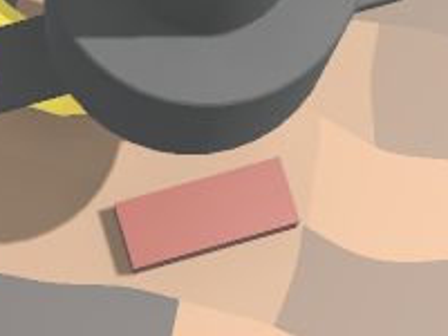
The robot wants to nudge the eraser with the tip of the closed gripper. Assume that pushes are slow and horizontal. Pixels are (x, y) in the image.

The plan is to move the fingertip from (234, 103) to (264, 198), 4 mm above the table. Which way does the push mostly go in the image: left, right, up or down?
down

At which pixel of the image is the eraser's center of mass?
(205, 215)

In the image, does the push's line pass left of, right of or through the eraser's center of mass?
Right of it

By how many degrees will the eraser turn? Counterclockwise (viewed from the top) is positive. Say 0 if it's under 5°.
-23
